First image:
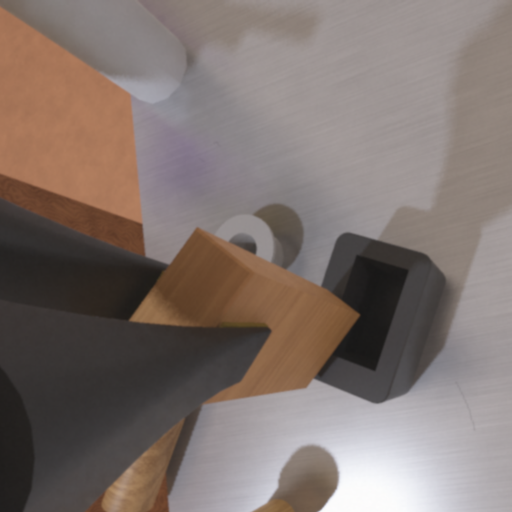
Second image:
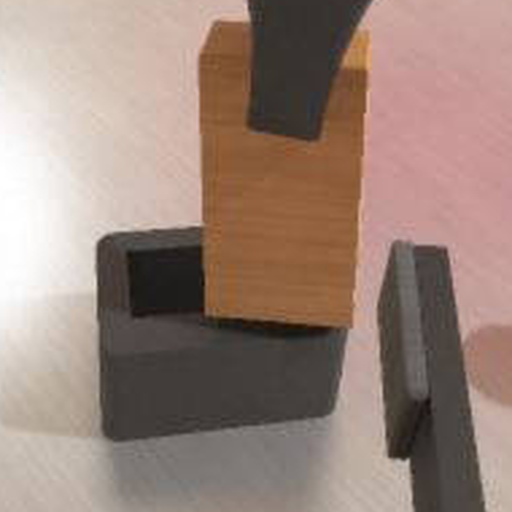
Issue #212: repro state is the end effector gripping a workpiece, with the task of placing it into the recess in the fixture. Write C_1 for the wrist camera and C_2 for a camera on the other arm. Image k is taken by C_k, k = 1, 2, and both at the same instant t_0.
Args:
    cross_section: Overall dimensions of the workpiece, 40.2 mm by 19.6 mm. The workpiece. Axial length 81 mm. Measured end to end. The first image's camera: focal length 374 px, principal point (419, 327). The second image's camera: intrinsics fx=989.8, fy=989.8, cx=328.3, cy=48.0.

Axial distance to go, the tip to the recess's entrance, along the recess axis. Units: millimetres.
5.2 mm
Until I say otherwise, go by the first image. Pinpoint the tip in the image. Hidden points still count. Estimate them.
(317, 338)
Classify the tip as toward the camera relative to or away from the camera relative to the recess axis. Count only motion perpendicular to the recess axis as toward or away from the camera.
away
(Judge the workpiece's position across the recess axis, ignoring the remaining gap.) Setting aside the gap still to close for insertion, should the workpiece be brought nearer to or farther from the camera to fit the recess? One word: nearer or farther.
nearer
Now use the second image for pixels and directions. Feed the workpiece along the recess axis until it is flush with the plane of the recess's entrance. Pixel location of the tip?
(281, 311)
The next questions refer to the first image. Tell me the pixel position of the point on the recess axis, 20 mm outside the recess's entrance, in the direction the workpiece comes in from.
(346, 306)
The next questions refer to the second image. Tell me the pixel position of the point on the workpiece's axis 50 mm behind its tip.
(285, 149)
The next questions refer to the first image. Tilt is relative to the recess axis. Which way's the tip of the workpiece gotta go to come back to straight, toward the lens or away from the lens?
Toward
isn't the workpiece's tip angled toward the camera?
no
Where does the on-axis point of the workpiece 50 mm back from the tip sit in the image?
(251, 329)
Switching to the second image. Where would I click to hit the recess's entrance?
(211, 276)
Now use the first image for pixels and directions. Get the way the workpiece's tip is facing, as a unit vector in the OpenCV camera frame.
[0.15, 0.09, 0.98]
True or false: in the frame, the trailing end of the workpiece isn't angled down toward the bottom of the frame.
True
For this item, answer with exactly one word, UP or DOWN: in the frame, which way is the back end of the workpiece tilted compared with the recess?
UP
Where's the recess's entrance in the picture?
(365, 311)
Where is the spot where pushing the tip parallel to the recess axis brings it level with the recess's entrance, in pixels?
(323, 339)
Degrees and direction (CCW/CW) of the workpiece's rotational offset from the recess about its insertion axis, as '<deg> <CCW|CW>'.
18 CW
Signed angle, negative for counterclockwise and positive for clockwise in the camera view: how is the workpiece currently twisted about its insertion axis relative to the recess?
18°
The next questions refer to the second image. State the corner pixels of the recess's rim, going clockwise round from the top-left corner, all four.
(126, 251), (282, 239), (298, 303), (131, 318)
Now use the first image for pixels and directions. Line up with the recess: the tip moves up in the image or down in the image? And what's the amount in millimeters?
up, 15.5 mm
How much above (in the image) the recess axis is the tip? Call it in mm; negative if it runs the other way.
-15.5
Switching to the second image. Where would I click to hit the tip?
(283, 298)
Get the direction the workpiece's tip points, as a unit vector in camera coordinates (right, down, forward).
[-0.03, 0.89, 0.46]
